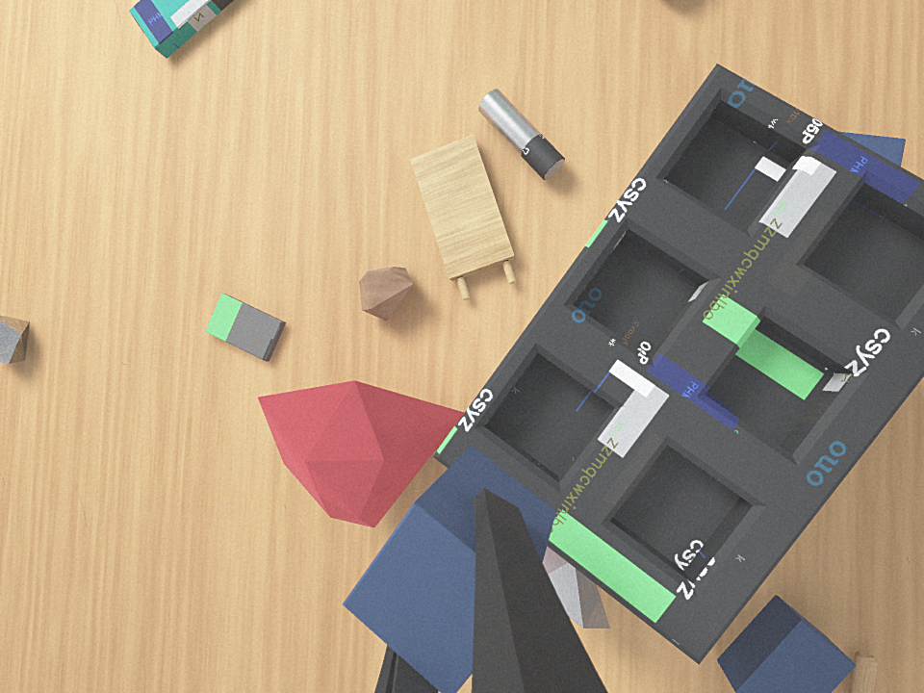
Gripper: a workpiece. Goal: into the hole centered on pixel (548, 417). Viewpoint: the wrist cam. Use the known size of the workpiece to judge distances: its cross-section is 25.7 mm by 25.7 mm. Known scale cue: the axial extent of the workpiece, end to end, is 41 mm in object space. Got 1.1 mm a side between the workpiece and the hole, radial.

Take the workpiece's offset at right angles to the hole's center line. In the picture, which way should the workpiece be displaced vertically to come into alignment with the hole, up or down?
Up

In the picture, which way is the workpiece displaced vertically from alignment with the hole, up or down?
Down

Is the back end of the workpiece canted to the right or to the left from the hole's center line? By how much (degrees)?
7° left

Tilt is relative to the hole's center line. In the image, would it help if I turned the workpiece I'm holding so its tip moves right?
No

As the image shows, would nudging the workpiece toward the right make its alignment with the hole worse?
No

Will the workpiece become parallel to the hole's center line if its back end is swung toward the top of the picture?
Yes

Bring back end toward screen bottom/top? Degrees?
Toward screen top, 7°
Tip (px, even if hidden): (484, 515)
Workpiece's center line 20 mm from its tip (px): (463, 550)
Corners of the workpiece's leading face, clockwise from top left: (472, 447), (553, 510), (496, 583), (420, 520)
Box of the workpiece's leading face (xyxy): [420, 447, 553, 583]
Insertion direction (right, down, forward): [0.17, 0.05, 0.98]
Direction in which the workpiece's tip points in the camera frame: [0.28, -0.07, 0.96]

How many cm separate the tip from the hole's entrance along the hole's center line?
Hard to tell when looking along the axis: about 2.40 to 4.20 cm. A side view would help.
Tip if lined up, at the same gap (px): (548, 426)
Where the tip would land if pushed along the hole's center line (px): (495, 492)
